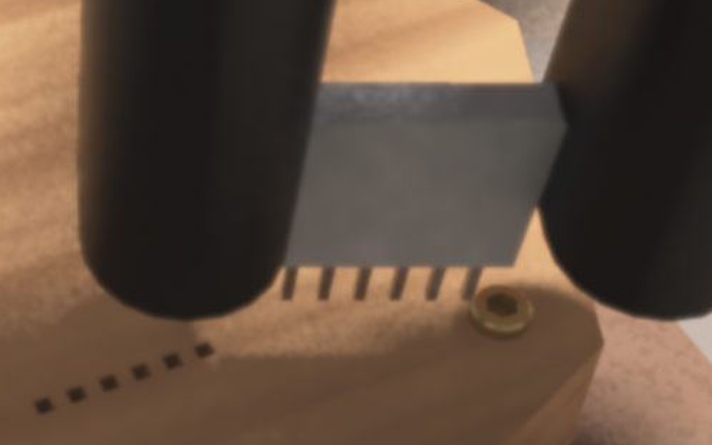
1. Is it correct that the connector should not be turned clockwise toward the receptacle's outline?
Yes

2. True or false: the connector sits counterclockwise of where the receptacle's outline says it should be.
False.

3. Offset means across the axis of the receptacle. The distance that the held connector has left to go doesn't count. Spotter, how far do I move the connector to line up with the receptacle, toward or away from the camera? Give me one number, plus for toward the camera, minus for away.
+4.4 mm

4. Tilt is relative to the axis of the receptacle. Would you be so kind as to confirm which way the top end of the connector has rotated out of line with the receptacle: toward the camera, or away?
Toward

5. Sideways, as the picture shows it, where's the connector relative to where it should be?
Too far right

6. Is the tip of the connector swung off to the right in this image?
No.

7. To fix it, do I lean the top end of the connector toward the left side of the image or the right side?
Left side
